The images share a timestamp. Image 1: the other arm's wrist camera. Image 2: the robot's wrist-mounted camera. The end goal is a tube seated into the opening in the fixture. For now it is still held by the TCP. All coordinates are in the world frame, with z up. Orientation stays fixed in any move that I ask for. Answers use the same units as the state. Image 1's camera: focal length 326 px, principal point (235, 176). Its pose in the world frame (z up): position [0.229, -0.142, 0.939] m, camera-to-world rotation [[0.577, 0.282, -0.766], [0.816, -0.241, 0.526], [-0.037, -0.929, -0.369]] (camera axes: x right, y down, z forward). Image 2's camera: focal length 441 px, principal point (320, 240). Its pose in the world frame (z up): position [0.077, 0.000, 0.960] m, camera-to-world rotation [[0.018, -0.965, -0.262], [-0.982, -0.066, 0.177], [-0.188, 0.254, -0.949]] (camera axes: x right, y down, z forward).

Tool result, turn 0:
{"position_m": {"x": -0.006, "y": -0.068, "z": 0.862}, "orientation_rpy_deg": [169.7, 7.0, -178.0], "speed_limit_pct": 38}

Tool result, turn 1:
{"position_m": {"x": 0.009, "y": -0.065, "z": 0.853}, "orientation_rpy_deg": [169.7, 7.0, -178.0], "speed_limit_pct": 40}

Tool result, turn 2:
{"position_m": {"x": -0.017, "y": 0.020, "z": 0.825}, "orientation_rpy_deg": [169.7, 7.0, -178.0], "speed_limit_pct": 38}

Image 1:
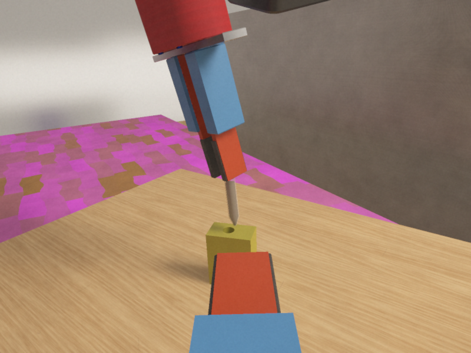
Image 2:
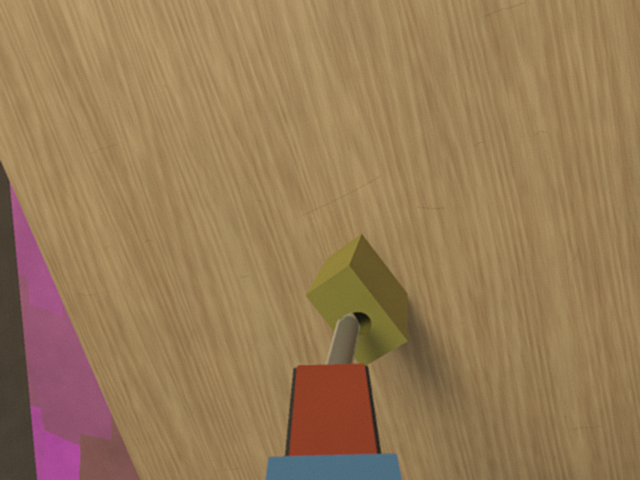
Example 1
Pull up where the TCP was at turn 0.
{"x": -0.006, "y": -0.068, "z": 0.862}
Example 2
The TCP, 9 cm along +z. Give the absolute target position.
{"x": -0.017, "y": 0.020, "z": 0.915}
